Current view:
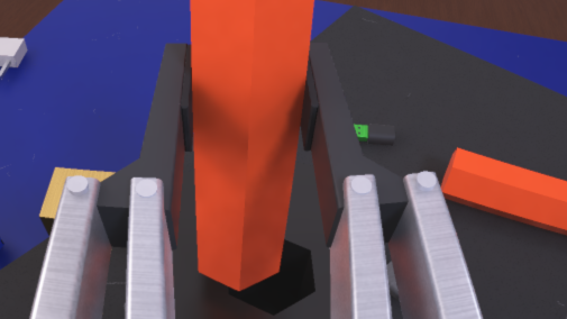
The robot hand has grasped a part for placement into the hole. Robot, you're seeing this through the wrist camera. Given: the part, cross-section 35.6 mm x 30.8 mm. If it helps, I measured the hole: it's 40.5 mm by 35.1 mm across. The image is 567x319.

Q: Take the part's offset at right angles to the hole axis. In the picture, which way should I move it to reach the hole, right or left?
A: right

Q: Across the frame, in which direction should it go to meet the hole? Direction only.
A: right

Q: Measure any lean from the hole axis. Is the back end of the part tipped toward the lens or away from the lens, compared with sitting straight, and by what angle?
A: Away from the lens, 7°

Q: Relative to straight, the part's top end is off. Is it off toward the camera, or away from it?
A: away

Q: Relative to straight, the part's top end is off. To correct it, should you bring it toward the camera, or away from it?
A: toward
